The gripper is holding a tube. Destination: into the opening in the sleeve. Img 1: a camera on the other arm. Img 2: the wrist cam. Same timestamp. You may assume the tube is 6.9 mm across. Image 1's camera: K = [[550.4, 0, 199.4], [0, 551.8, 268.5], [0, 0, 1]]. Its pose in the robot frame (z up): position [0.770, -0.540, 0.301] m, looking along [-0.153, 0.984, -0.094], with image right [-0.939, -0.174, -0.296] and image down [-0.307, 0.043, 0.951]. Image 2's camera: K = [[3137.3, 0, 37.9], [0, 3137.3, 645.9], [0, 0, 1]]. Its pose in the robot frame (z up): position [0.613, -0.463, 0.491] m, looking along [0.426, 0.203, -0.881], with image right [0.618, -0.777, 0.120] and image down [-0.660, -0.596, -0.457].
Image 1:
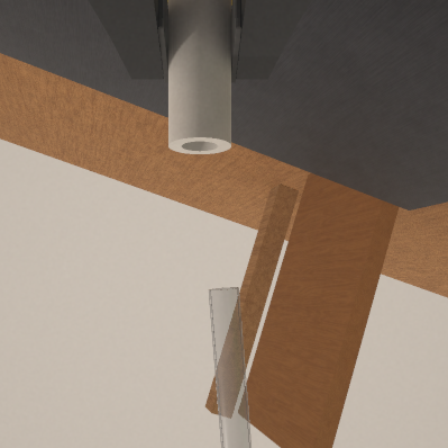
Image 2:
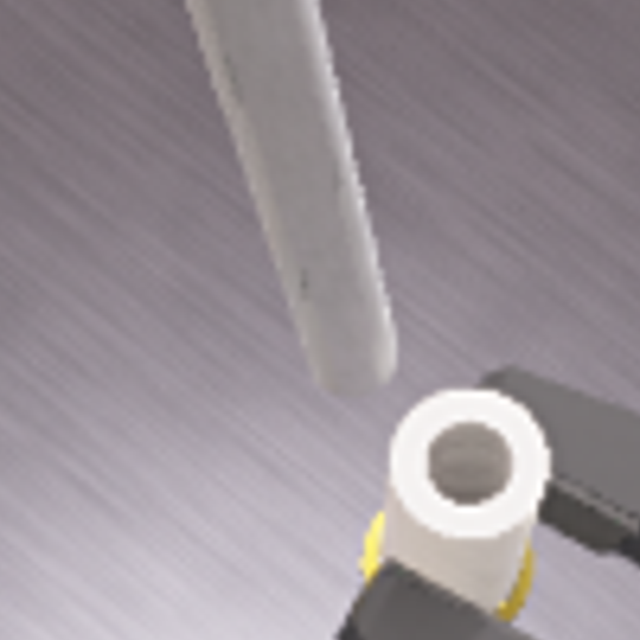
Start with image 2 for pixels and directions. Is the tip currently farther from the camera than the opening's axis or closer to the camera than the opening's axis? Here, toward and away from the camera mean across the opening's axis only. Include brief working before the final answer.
Image 2: tip at (352, 354), opening at (469, 463)
Image 1: tip at (223, 288), opening at (199, 146)
Let g be the gap along the axis, d the offset away from image 2's camera, and s the offset to the right in image 2
s ≈ -10.5 mm
In image 2 it looks 6.4 mm out along the axis: 0.3 g + 0.95 d + 0.06 s = 6.4
In image 1 it looks 31.0 mm out along the axis: 0.97 g + 0.09 d - 0.24 s = 31.0
Solving: g = 29.5 mm, d = -1.9 mm
Answer: closer
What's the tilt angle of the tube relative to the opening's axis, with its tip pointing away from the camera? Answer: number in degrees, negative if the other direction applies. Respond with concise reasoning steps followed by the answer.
Tip at (352, 354)
50 mm back along its center line: (285, 116)
If it were straight, that would be at (373, 85)
The difference has a component of 39.5 px closer to the camera
At about 15.31 px/mm, that's 39.5 / 15.31 = 2.6 mm
Its tail end leans asin(2.6 / 50) = 3° that way, so its tip points farther from the camera
Answer: 3
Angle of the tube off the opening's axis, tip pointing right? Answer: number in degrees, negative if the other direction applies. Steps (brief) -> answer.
Tip at (352, 354)
50 mm back along its center line: (285, 116)
If it were straight, that would be at (373, 85)
The difference has a component of 83.2 px left
At about 16.44 px/mm, that's 83.2 / 16.44 = 5.1 mm
Its tail end leans asin(5.1 / 50) = 6° that way, so its tip points right
Answer: 6
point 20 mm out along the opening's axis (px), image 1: (199, 242)
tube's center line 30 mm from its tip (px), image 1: (234, 421)
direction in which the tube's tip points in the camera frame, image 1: [-0.08, -1.00, -0.03]
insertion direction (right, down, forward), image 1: [0.00, -1.00, 0.04]
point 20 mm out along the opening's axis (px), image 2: (484, 388)
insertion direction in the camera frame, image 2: [0.07, 0.24, 0.97]
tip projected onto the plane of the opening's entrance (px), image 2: (343, 467)
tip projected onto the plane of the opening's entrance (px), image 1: (223, 157)
